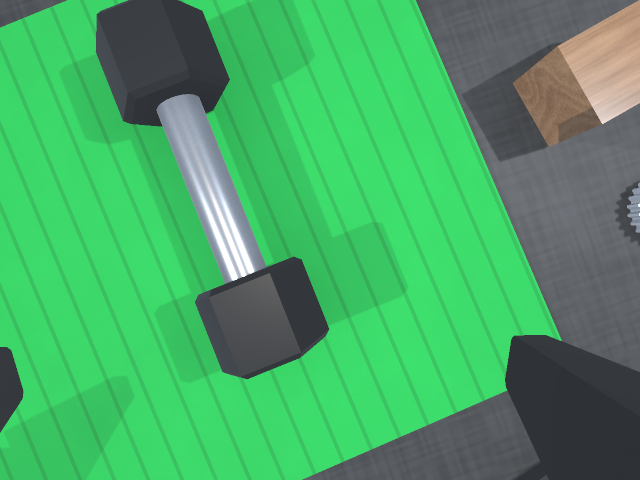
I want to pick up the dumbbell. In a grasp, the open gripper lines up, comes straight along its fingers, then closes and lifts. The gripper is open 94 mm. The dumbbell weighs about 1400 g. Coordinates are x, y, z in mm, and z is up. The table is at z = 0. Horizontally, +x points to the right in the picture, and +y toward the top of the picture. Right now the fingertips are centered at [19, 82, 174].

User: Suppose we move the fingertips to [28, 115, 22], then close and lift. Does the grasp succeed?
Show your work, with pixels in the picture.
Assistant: Open fingertips: [229, 229] and [397, 226]
Their height above the table: 22 mm
Way in: a finger hits the dumbbell at [223, 249].
Answer: No.

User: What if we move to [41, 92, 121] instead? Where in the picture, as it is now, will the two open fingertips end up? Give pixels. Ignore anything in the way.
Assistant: [205, 290] and [496, 284]

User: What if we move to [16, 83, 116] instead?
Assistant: [134, 315] and [419, 308]

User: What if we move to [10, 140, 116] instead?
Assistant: [116, 142] and [399, 138]

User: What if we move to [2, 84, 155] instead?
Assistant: [1, 338] and [398, 329]
